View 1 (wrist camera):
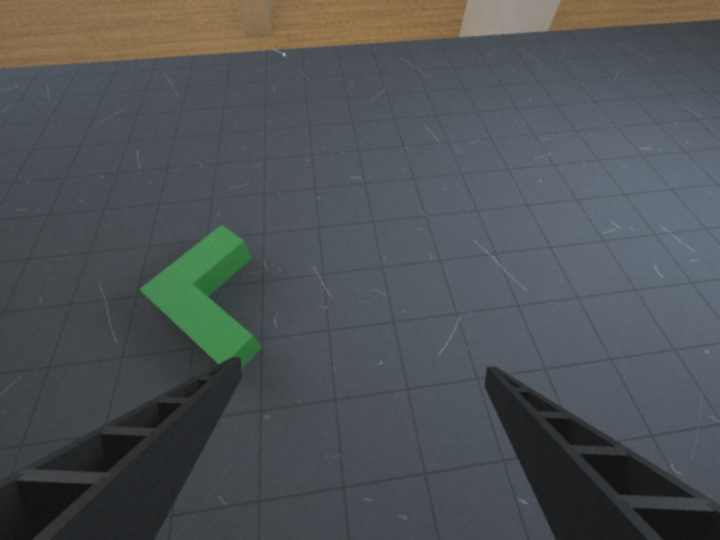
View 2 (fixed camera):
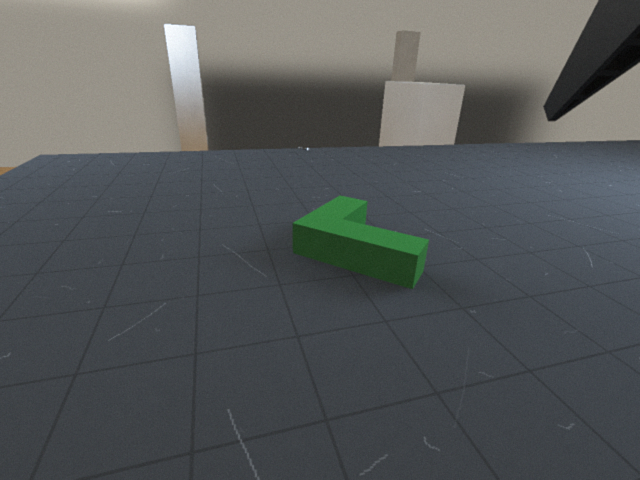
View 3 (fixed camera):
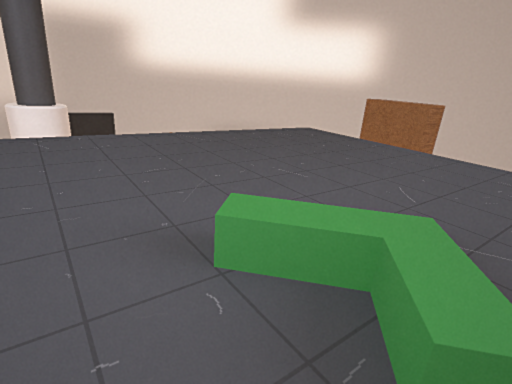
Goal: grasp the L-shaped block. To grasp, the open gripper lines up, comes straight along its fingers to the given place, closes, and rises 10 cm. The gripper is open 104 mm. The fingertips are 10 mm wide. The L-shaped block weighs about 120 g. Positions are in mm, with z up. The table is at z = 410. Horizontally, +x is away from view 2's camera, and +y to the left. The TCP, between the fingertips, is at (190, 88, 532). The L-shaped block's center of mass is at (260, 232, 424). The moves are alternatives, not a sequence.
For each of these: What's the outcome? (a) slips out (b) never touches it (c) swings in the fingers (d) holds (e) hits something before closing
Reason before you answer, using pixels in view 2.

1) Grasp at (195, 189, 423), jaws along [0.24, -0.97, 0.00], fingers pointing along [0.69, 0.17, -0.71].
Open fingertips: (348, 288) and (486, 272)
Their height above the table: 13 mm
Way in: clear.
Between the pads: nothing. They close 7 mm to the side of it.
Answer: b

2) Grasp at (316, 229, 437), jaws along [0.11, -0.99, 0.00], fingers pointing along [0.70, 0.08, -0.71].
Open fingertips: (296, 200) and (401, 199)
Their height above the table: 27 mm
Way in: clear.
The fingers overlap it by 6 mm from their tips.
They meet a corner or a slope.
That's too steep for friction to hold.
Answer: a
